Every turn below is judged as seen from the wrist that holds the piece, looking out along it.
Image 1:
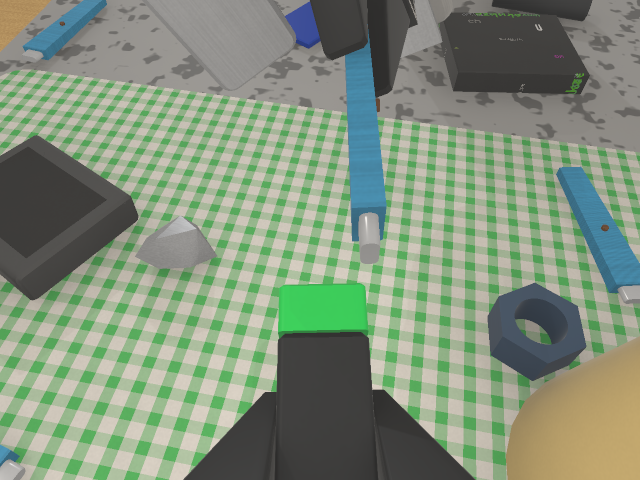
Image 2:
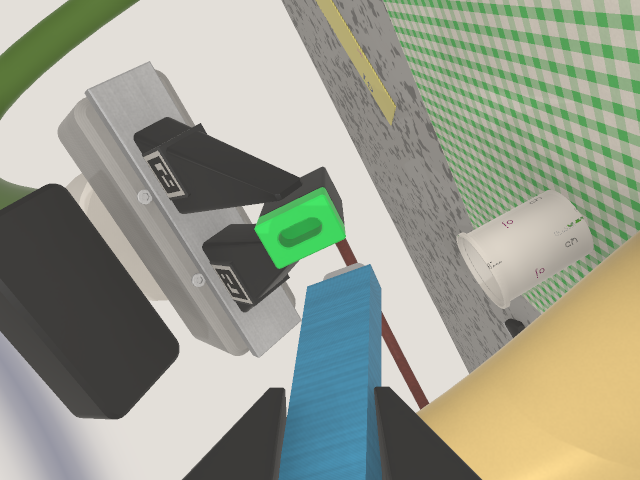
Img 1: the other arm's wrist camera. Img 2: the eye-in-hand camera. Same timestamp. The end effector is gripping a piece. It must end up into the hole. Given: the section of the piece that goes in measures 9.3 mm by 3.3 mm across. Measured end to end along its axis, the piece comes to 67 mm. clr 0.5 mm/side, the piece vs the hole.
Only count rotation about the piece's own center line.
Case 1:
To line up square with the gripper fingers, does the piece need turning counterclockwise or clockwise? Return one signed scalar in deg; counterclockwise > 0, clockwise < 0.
-23

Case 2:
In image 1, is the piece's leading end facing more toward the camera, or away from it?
toward
